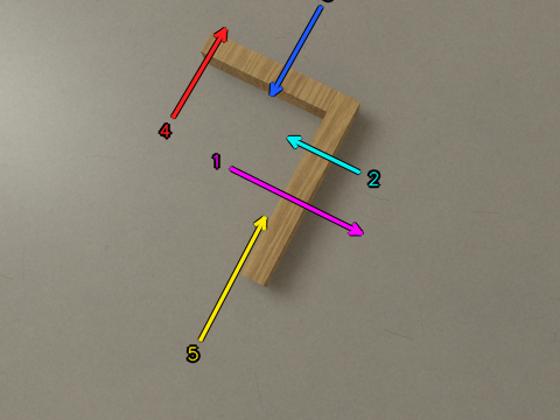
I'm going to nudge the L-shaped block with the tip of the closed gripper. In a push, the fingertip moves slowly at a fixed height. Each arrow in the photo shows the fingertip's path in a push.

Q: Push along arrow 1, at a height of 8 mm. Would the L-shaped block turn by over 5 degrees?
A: Yes
